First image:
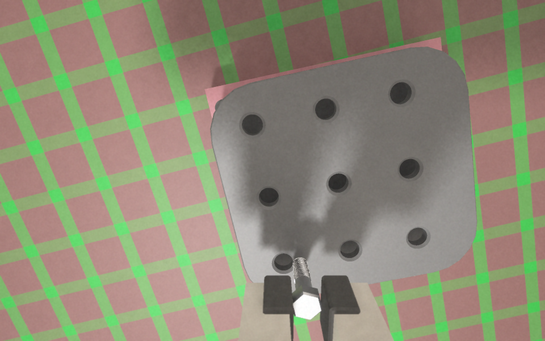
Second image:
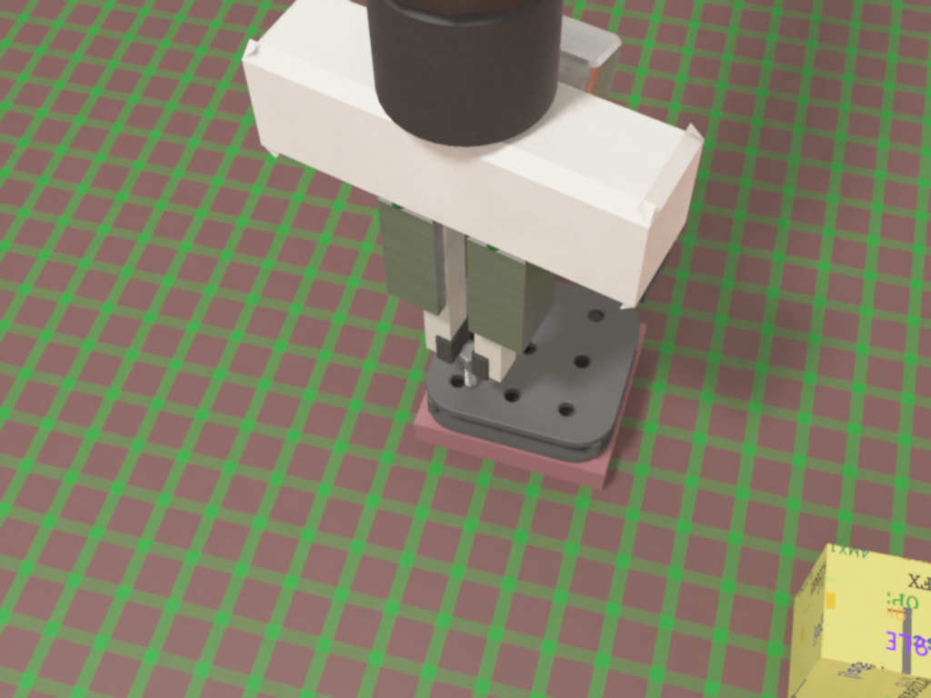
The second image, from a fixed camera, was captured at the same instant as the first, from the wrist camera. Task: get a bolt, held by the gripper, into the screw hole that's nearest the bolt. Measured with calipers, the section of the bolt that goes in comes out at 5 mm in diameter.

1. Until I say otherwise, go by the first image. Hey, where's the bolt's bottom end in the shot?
[299, 263]
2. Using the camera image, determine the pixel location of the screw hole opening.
[283, 263]
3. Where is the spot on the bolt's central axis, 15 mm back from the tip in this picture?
[304, 290]
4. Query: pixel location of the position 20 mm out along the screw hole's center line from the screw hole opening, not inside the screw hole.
[285, 300]
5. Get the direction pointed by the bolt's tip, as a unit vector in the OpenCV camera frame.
[-0.01, -0.26, 0.97]
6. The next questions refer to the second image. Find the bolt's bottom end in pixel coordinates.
[470, 381]
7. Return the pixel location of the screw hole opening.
[458, 380]
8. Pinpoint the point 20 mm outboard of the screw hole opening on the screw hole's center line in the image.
[457, 352]
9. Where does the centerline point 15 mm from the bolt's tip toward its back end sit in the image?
[470, 361]
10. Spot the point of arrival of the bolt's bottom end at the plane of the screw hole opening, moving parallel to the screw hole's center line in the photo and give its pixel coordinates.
[470, 383]
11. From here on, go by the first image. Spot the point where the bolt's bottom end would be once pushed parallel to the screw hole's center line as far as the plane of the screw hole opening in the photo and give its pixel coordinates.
[299, 260]
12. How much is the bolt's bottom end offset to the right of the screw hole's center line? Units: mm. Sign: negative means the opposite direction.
+5.3
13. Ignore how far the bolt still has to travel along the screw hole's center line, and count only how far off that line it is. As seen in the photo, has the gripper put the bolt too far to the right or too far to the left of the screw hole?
It has put it too far to the right.
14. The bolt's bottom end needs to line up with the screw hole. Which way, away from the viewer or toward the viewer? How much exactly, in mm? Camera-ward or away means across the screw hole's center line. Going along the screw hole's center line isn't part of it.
0.3 mm away
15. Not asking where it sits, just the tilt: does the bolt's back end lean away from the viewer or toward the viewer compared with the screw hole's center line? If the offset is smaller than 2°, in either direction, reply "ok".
ok
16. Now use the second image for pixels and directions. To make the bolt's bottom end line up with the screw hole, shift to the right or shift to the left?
Left
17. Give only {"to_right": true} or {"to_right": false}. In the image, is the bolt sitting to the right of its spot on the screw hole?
{"to_right": true}
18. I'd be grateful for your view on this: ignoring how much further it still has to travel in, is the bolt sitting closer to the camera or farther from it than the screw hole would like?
closer
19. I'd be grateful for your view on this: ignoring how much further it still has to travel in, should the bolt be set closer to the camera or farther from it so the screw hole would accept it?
farther
